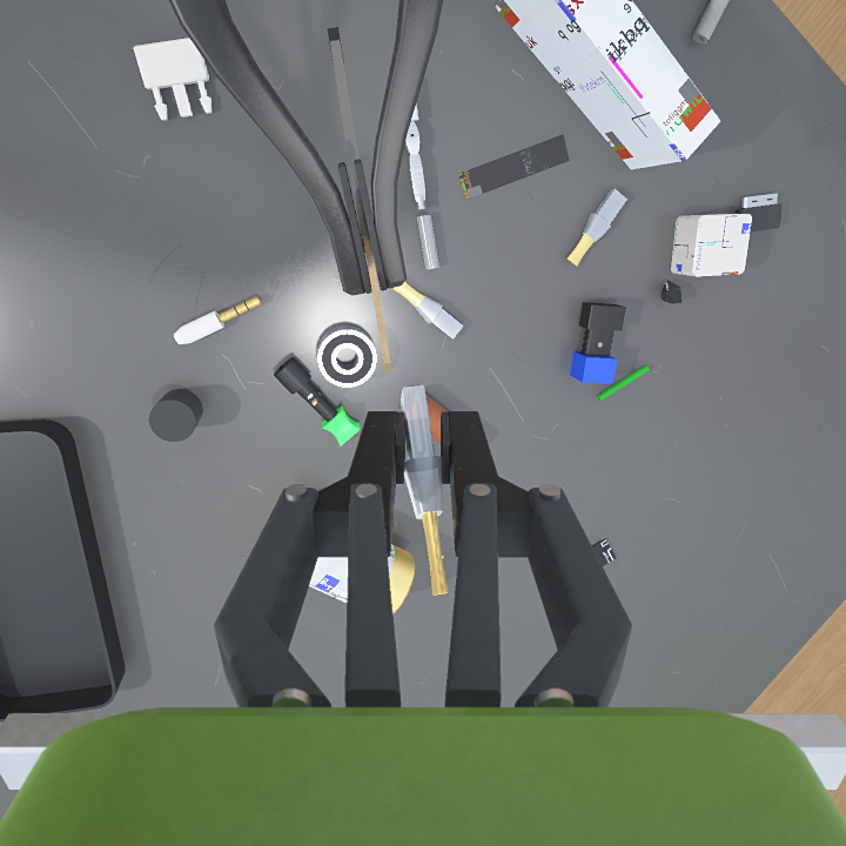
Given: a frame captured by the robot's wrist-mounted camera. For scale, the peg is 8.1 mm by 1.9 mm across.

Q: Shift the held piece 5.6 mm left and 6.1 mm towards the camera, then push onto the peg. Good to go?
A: No. Swing the held piece's back end 4° away from the camera, pivoting on its leading end. Twist it 6° counterclockwise, as seen from its back end. Then make that move, and guide it straight on.
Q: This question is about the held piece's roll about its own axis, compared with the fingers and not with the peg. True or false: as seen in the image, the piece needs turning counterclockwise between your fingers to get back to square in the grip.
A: True
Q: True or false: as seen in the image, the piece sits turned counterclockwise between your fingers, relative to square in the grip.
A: False
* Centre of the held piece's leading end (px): (412, 393)
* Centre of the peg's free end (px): (388, 368)
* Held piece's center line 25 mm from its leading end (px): (423, 477)
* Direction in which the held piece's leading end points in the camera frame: [-0.14, -0.95, 0.30]
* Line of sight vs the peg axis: 71°
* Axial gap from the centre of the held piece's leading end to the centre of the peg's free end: 6.7 mm
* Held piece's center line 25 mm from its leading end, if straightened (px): (426, 478)
